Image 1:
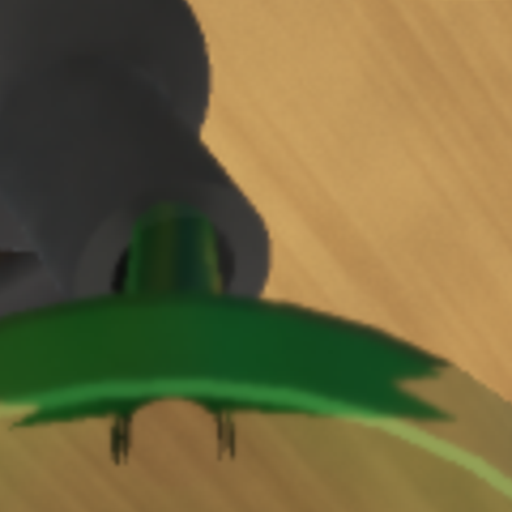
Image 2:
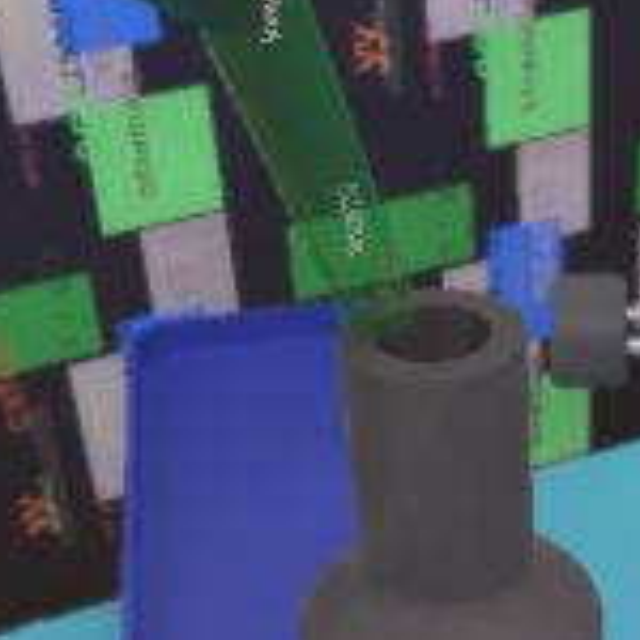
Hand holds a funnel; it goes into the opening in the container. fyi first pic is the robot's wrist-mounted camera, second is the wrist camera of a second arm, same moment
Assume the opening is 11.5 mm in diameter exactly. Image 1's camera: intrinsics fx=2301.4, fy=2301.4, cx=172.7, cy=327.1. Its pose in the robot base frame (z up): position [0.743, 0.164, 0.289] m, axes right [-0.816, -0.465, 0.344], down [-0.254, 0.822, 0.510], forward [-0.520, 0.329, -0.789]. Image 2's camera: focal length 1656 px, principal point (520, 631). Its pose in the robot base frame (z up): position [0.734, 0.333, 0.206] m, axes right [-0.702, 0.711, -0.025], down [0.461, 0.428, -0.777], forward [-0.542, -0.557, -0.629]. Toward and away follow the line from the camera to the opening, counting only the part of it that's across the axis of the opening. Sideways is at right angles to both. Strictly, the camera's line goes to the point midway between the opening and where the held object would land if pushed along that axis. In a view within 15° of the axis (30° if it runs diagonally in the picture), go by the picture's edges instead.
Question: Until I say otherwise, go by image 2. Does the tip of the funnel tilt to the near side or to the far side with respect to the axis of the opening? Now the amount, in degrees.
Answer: Far side, 17°

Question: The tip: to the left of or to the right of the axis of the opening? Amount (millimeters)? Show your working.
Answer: Tip at (380, 312), opening at (432, 333)
Gap along the axis ≈ 2.0 mm
Pushed straight in, it lands at (381, 331)
Its miss has a component of 50.5 px left
Scale that way ≈ 10.46 px/mm
Offset = 50.5 / 10.46 = 4.8 mm
Answer: Left, 4.8 mm

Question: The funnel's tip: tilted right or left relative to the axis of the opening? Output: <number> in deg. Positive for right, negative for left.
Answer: 13

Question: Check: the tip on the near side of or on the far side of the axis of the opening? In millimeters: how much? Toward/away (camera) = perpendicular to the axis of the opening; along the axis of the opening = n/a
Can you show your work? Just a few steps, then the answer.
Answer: Image 2: tip at (380, 312), opening at (432, 333)
Image 1: tip at (173, 240), opening at (173, 275)
Let g be the gap along the axis, d the offset away from image 2's camera, and s the offset to the right in image 2
s ≈ -4.8 mm
In image 2 it looks 2.2 mm out along the axis: 0.88 g + 0.48 d + 0.01 s = 2.2
In image 1 it looks 1.7 mm across the axis (right is positive): 0.99 d - 0.16 s = 1.7
Solving: g = 2.0 mm, d = 0.9 mm
Answer: Far side, 0.9 mm
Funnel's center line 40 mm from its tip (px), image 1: (173, 475)
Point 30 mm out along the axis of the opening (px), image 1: (308, 467)
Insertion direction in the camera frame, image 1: [-0.34, -0.51, 0.79]
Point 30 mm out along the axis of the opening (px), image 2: (411, 15)
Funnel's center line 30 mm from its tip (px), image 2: (271, 55)
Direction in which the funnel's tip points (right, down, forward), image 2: [0.22, 0.53, 0.82]
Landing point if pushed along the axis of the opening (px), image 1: (165, 228)

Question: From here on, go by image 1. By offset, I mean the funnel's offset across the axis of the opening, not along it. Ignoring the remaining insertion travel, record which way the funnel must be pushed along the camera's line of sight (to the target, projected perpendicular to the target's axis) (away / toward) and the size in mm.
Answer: Away, 4.6 mm

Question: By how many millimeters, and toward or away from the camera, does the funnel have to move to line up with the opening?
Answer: 4.6 mm away from the camera.
